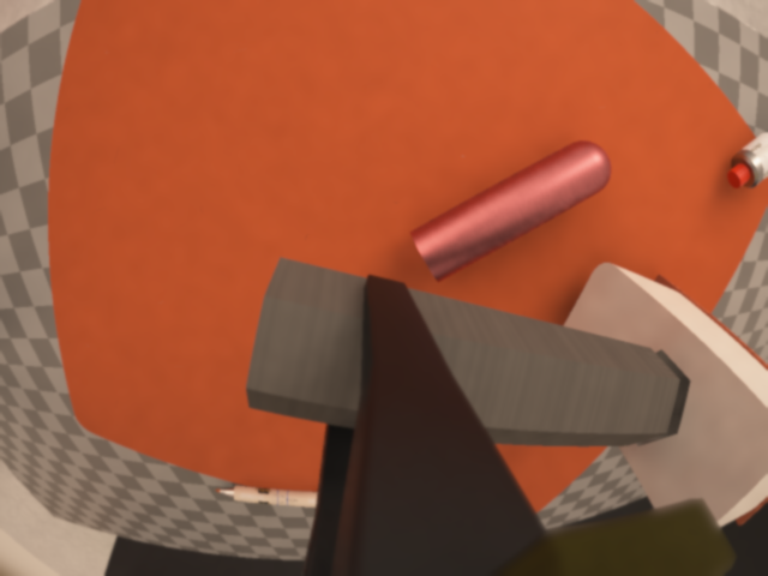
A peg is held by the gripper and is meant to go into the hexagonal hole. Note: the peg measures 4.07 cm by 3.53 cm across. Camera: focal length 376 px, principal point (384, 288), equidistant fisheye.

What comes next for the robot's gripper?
It's lined up and straight, so push it straight in.
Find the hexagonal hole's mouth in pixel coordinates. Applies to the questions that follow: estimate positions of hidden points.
(651, 398)
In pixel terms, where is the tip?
(640, 397)
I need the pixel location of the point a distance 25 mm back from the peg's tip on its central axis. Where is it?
(601, 393)
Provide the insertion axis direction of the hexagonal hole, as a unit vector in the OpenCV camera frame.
[0.95, 0.23, 0.20]
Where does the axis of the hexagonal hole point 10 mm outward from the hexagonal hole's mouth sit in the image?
(637, 397)
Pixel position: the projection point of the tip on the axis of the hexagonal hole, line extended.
(640, 397)
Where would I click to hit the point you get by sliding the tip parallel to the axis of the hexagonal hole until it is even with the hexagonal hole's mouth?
(651, 398)
